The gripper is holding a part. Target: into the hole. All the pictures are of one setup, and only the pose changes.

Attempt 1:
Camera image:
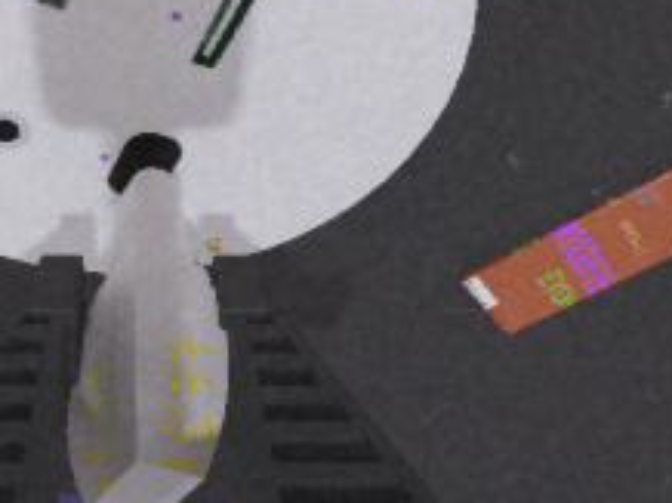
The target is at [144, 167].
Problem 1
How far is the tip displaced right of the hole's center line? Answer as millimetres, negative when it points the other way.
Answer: 0.1
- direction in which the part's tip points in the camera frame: [0.00, -0.72, 0.70]

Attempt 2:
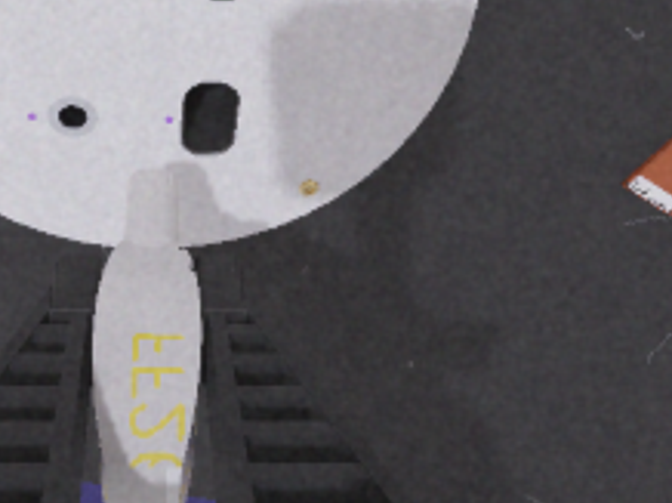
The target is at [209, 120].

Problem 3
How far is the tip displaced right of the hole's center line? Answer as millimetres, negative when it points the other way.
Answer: -13.2
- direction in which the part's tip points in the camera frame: [0.03, -0.72, 0.69]

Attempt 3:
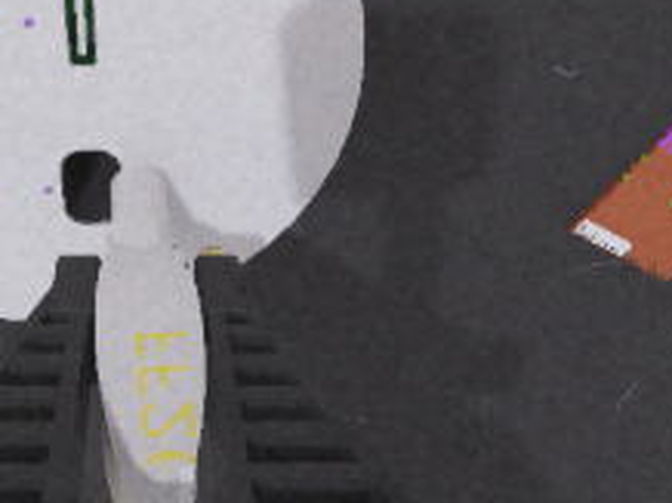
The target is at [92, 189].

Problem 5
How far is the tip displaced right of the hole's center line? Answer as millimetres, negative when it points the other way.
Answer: 9.9
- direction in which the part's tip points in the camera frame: [-0.05, -0.72, 0.69]

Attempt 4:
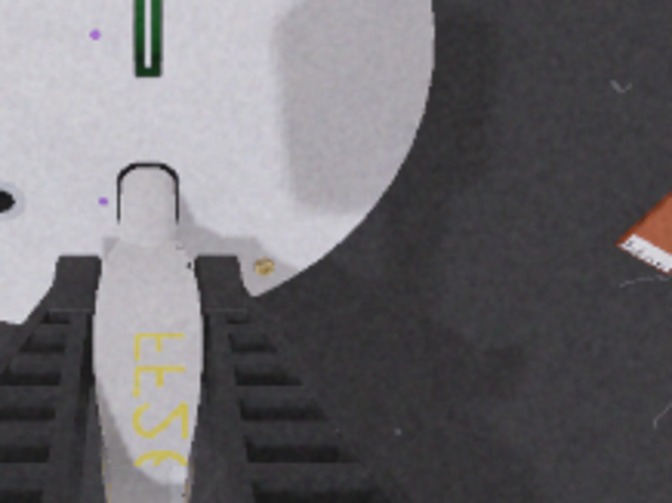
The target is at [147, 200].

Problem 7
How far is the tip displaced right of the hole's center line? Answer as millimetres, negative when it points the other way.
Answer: 0.0
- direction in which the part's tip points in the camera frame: [0.00, -0.72, 0.70]

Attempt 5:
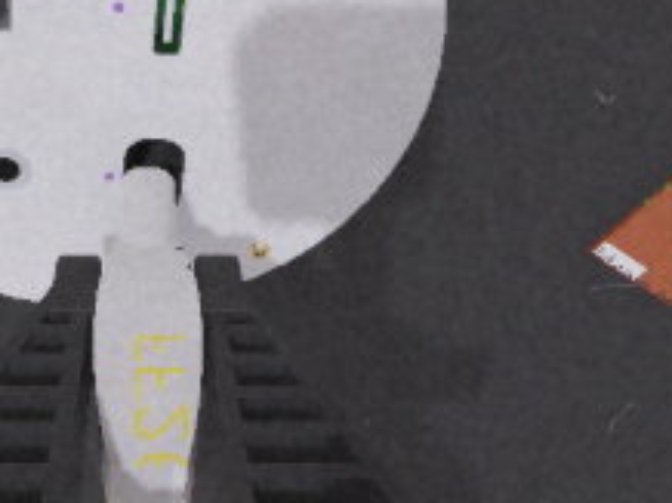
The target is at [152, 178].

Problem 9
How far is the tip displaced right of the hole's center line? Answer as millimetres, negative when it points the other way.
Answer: -1.1
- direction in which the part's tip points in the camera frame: [0.00, -0.72, 0.69]

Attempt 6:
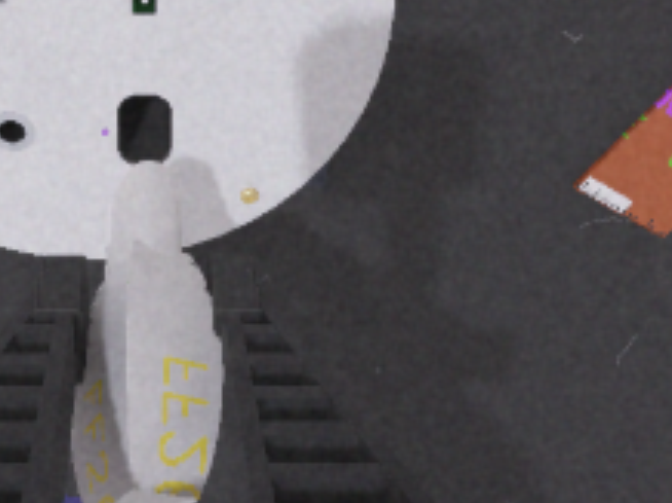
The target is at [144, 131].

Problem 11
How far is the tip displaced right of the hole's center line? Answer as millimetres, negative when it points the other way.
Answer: -0.3
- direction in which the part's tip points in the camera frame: [0.00, -0.81, 0.59]

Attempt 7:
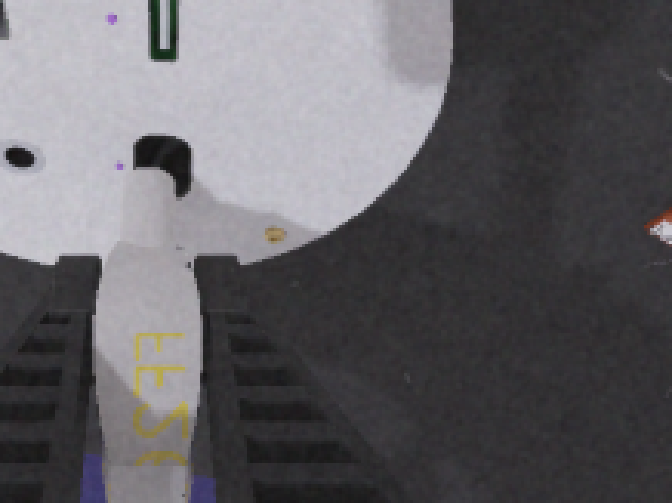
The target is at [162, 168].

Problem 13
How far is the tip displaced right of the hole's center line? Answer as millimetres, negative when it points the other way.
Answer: -2.1
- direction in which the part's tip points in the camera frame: [0.00, -0.72, 0.70]
